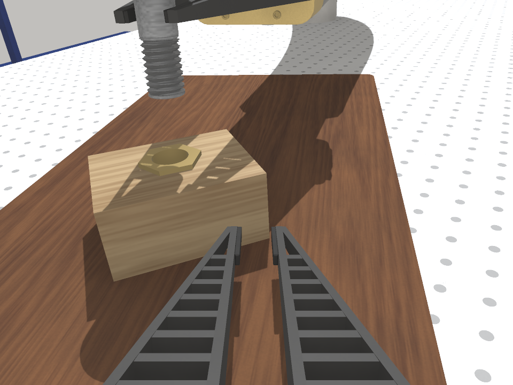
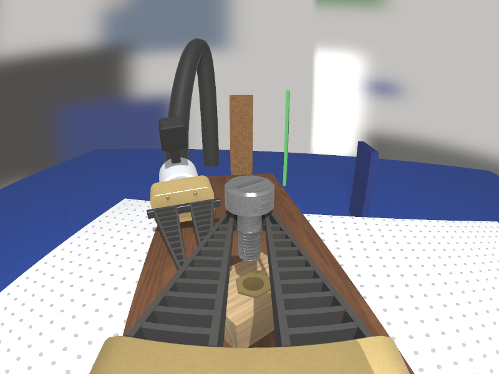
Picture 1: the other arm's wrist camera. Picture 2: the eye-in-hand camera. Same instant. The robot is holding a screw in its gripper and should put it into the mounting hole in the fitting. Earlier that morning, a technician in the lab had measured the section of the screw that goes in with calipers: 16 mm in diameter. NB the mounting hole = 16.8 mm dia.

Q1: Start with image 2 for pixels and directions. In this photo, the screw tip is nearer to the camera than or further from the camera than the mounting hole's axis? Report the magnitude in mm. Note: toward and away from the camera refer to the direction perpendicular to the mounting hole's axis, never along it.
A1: 1.2 mm nearer
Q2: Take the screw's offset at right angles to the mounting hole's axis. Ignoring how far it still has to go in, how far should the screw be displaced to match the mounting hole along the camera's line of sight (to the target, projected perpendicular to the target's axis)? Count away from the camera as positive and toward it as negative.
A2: +1.2 mm
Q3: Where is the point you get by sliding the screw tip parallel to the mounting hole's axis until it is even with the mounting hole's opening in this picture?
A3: x=249, y=284
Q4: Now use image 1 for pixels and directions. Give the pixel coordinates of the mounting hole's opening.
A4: x=170, y=156
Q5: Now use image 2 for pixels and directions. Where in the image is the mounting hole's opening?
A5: x=253, y=283
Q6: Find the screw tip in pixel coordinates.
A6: x=249, y=254
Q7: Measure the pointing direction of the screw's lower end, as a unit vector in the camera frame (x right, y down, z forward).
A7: [0.00, 0.92, 0.40]
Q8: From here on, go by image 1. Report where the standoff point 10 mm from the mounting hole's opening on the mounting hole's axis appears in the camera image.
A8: x=166, y=136
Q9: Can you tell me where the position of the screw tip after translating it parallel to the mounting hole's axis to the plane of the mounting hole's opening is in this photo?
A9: x=177, y=155
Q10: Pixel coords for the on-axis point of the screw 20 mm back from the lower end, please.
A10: x=160, y=45
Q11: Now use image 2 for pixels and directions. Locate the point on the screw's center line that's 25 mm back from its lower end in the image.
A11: x=249, y=224
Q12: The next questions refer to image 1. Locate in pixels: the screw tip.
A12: x=167, y=94
